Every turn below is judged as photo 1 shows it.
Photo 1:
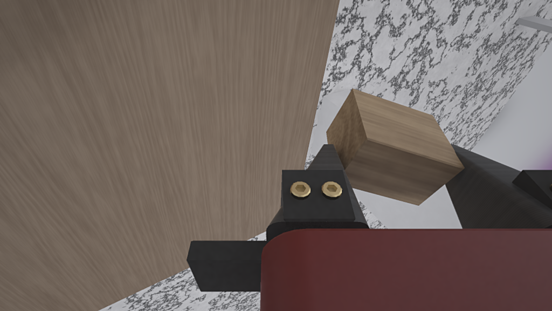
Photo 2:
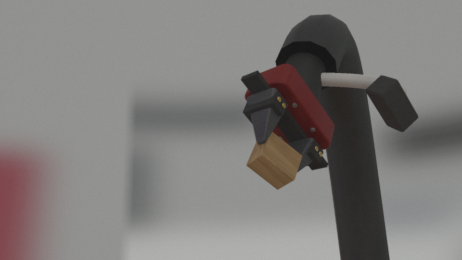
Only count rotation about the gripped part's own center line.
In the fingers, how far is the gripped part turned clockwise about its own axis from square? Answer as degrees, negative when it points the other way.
18
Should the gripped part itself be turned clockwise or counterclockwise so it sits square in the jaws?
counterclockwise
